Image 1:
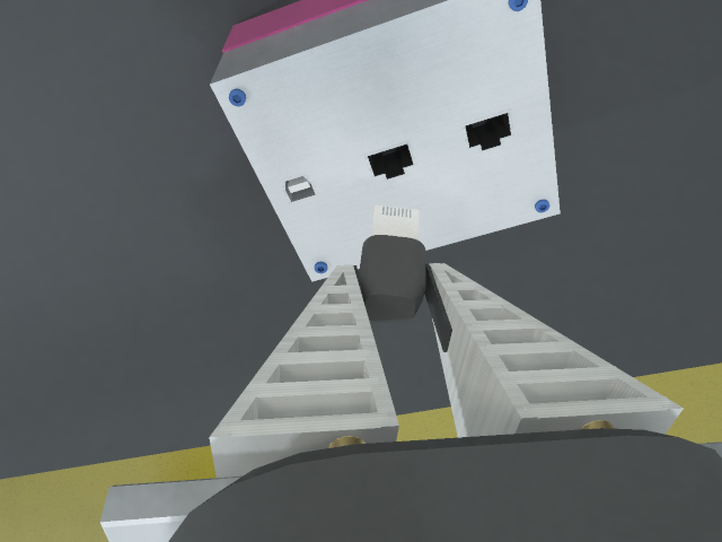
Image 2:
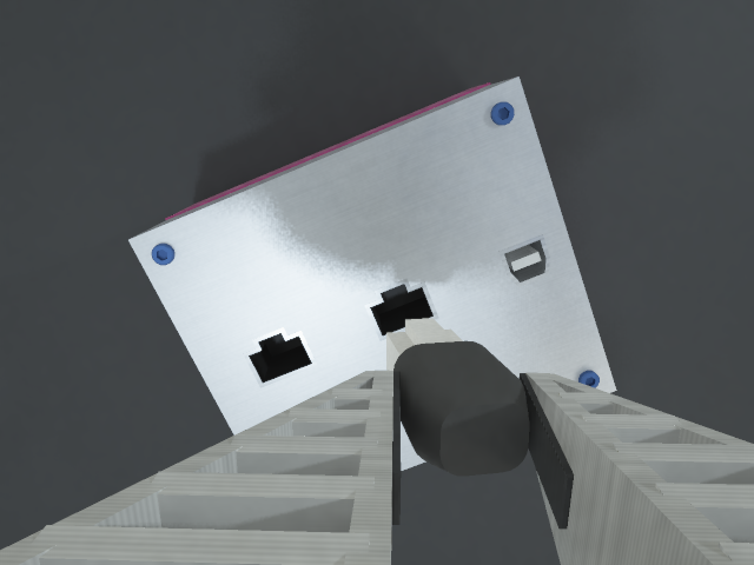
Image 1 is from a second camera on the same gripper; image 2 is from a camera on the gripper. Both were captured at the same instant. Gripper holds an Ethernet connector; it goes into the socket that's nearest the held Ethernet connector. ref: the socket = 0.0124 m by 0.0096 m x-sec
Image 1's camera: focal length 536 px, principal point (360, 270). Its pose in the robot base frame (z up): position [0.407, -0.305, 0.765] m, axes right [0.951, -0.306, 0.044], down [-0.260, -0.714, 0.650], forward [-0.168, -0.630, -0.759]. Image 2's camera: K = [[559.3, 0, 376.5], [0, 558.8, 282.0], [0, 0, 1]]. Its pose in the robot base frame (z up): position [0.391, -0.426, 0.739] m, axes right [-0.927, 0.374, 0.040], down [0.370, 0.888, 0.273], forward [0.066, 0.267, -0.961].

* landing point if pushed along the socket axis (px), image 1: (387, 166)
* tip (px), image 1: (395, 216)
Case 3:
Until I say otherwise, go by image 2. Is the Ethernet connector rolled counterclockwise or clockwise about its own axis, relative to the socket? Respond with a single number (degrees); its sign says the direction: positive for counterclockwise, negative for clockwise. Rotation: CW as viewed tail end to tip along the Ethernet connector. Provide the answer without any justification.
-22
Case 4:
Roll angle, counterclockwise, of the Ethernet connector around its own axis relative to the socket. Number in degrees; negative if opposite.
-22
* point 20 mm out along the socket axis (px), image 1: (397, 196)
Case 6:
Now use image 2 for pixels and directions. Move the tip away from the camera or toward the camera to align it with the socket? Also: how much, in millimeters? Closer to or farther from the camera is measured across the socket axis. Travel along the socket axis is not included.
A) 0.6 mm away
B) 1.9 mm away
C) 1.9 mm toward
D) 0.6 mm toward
B
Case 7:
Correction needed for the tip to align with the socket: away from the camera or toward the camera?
away
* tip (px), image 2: (418, 348)
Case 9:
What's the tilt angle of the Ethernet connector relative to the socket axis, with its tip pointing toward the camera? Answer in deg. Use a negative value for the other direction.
-1
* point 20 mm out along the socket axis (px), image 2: (410, 346)
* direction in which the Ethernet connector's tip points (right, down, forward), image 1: [0.09, -0.68, 0.72]
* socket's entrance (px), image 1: (390, 160)
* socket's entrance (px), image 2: (402, 311)
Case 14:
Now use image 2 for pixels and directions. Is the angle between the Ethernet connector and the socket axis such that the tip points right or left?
left
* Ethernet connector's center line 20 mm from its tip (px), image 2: (452, 394)
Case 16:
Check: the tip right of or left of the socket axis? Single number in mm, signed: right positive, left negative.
1.2
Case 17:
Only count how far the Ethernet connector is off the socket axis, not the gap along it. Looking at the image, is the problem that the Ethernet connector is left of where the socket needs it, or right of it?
It's right of it.
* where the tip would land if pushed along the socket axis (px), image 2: (405, 302)
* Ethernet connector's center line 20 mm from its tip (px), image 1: (392, 268)
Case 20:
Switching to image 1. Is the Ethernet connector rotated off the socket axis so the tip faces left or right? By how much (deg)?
8 degrees right
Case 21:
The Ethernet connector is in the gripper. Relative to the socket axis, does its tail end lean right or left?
left
